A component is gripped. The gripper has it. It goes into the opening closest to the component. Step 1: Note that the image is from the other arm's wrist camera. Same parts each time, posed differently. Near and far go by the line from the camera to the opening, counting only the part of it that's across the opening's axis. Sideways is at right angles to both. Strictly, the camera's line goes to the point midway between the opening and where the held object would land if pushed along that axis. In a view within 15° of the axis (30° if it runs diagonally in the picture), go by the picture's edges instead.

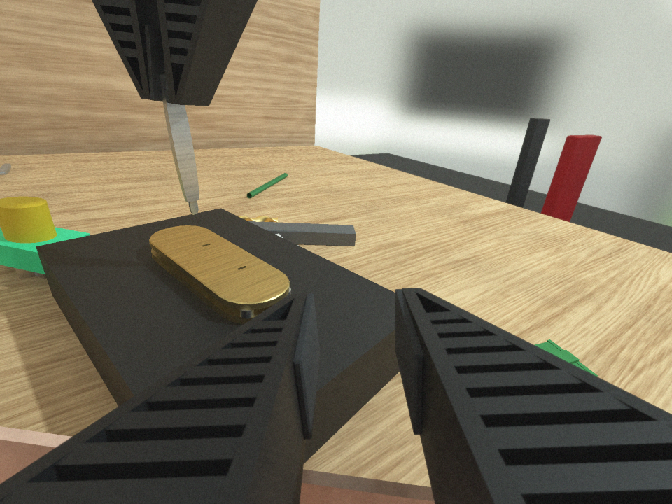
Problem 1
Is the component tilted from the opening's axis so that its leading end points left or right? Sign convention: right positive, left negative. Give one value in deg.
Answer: 4
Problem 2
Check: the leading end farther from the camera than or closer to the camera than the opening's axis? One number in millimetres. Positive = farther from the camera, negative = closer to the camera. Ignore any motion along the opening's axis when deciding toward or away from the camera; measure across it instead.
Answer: -6.1
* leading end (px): (195, 214)

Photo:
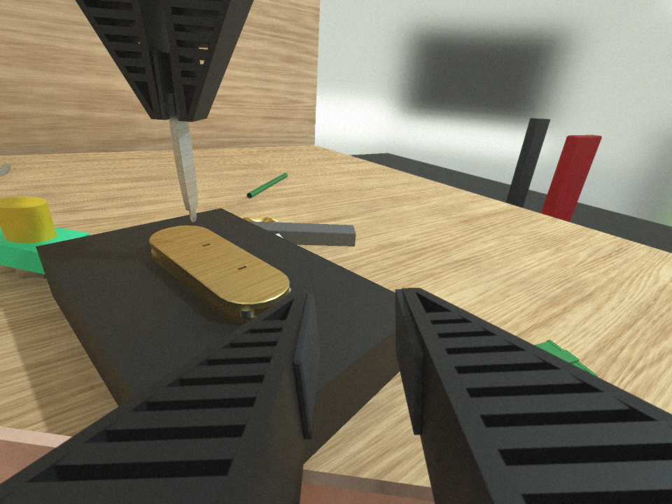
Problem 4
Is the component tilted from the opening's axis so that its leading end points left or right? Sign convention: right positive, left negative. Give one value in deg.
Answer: 2
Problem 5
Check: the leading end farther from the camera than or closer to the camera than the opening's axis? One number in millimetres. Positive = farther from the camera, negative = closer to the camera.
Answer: 2.6
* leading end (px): (194, 221)

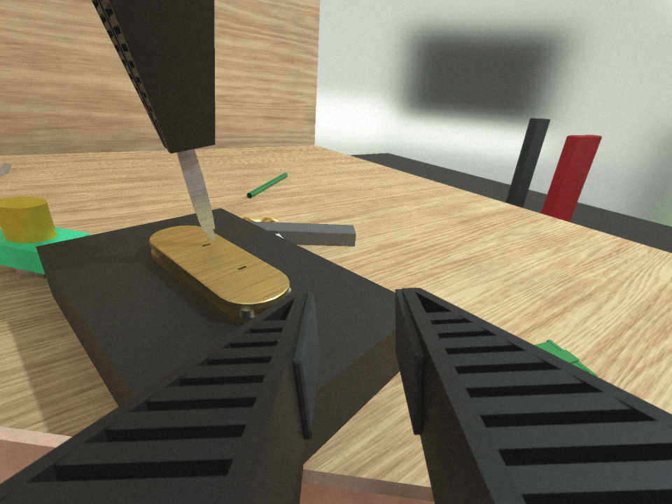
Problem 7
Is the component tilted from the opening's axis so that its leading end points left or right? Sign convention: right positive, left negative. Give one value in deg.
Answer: 9
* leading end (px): (212, 240)
